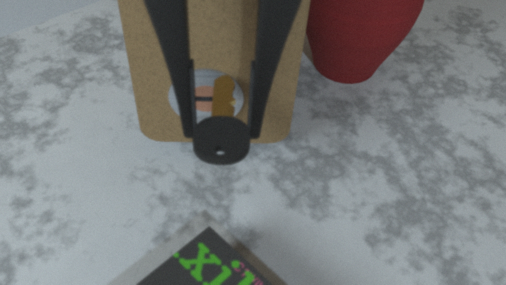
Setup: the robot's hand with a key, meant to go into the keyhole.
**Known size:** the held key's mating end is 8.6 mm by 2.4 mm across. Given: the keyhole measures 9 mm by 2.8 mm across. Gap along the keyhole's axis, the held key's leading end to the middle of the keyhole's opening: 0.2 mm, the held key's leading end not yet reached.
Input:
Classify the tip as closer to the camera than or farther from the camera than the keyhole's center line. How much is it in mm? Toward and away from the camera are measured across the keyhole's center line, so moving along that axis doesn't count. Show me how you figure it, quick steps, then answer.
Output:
Tip at (225, 77), keyhole at (206, 98)
Gap along the axis ≈ 0.2 mm
Pushed straight in, it lands at (225, 77)
Its miss has a component of 22.9 px closer to the camera
Scale that way ≈ 1.87 px/mm
Offset = 22.9 / 1.87 = 12.2 mm
Answer: 12.2 mm closer

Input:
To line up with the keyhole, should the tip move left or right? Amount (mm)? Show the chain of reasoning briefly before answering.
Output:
Tip at (225, 77), keyhole at (206, 98)
Gap along the axis ≈ 0.2 mm
Pushed straight in, it lands at (225, 77)
Its miss has a component of 18.9 px right
Scale that way ≈ 2.52 px/mm
Offset = 18.9 / 2.52 = 7.5 mm
Answer: 7.5 mm left
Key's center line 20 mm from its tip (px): (223, 114)
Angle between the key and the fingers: 90°
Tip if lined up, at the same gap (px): (206, 99)
